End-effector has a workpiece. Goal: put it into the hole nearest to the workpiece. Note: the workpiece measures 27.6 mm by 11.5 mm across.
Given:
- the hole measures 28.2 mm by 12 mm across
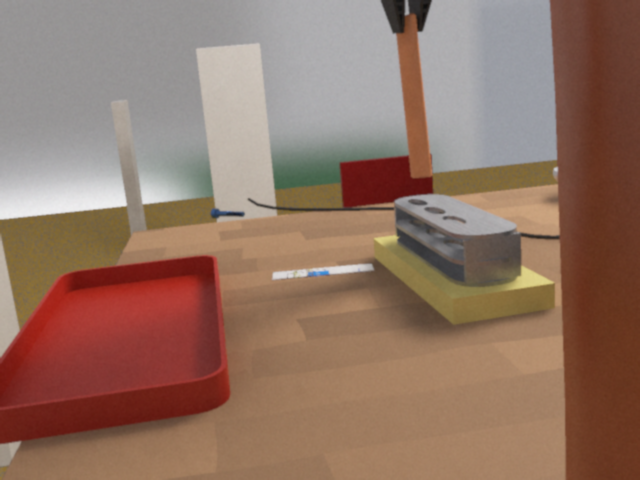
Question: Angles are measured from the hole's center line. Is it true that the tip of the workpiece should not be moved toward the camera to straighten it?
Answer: Yes

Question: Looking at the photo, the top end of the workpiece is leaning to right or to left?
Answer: left

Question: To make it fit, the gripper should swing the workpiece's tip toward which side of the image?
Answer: Left

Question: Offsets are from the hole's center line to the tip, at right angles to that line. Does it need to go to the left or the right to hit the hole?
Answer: left

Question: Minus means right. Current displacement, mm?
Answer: -4 mm
